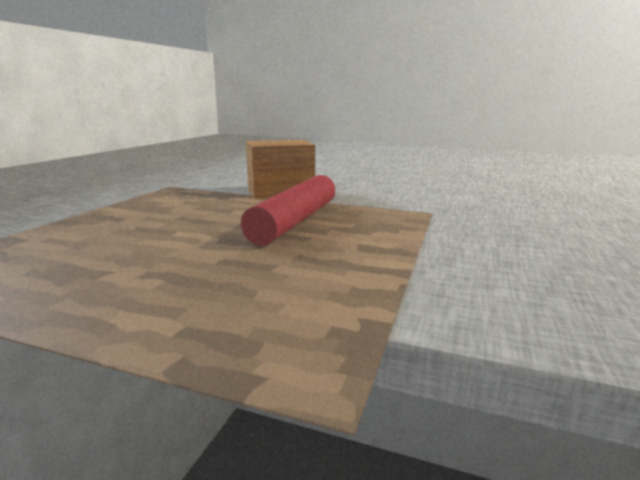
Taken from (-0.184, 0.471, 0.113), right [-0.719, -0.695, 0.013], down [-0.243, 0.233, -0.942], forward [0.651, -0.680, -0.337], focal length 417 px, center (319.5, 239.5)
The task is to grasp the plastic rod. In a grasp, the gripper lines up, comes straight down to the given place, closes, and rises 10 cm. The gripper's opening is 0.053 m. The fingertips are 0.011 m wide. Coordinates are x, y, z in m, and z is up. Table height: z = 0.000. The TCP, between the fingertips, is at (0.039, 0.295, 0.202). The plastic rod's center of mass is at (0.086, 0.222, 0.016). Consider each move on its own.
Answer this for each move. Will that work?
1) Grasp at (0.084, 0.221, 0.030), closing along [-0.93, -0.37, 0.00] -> No.
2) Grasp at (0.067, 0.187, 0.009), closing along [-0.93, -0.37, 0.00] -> No.
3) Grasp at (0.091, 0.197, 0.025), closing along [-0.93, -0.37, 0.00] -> No.
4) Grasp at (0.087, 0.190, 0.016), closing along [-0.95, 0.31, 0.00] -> No.
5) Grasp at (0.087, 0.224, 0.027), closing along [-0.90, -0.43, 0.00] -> No.
